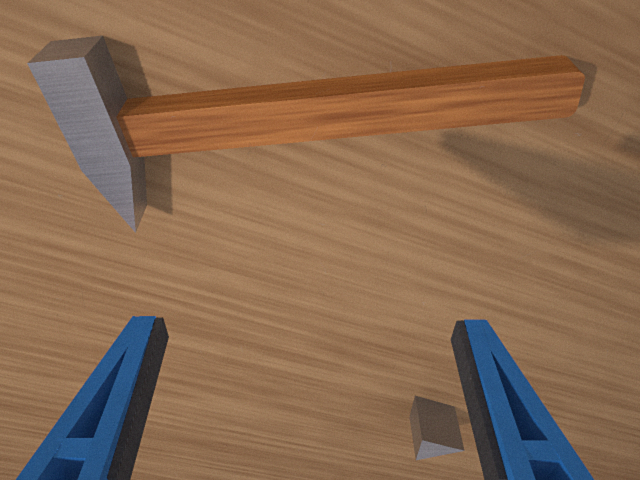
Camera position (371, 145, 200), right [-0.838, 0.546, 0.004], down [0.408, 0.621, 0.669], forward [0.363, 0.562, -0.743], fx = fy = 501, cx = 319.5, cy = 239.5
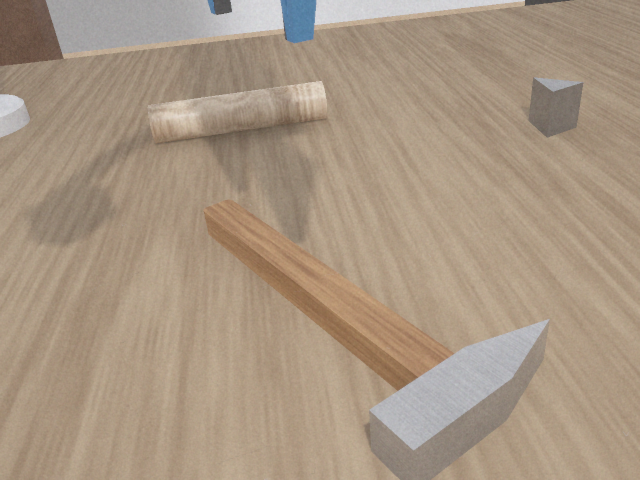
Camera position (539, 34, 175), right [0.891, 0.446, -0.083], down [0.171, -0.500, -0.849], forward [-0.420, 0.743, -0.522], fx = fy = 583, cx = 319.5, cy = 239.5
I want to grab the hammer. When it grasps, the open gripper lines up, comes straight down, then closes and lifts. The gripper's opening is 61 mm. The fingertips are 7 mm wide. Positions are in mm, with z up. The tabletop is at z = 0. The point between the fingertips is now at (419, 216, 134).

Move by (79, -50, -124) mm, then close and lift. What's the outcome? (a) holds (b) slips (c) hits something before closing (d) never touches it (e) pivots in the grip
a
